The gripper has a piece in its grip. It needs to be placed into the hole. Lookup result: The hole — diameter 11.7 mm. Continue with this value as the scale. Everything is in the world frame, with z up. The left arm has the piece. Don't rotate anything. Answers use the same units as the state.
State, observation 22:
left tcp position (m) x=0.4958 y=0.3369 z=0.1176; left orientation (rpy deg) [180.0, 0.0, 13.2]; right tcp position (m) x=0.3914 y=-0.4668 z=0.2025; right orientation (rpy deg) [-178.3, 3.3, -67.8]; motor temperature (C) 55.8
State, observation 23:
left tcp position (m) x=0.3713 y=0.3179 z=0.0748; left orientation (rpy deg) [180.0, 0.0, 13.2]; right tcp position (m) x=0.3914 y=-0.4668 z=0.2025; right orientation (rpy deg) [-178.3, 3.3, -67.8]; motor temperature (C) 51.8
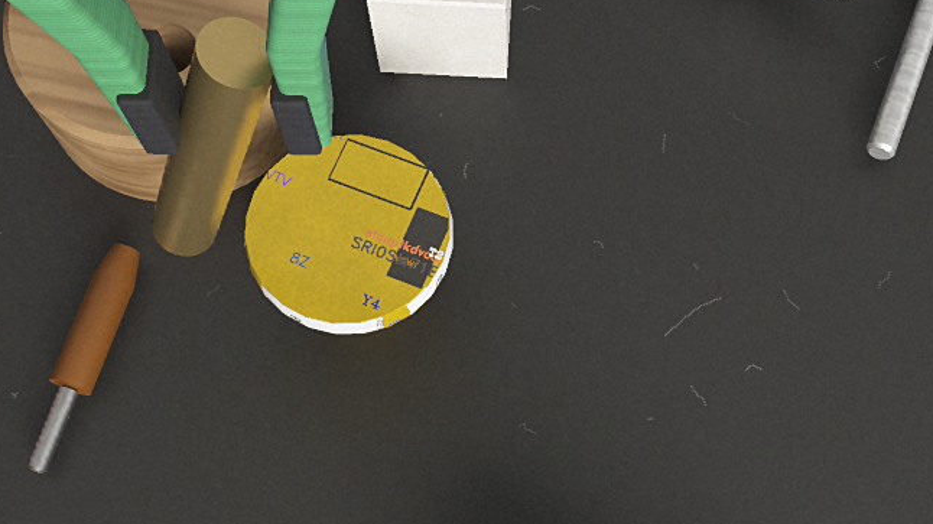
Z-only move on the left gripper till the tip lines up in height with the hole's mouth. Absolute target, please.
x=0.3713 y=0.3179 z=0.0645
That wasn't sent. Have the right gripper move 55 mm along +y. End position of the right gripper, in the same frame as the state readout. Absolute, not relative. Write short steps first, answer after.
Now at x=0.3914 y=-0.4668 z=0.2025
Move by x=0.0000 y=0.0550 z=0.0000
x: 0.3914 + 0.0000 = 0.3914
y: -0.4668 + 0.0550 = -0.4118
z: 0.2025 + 0.0000 = 0.2025
Final answer: x=0.3914 y=-0.4118 z=0.2025
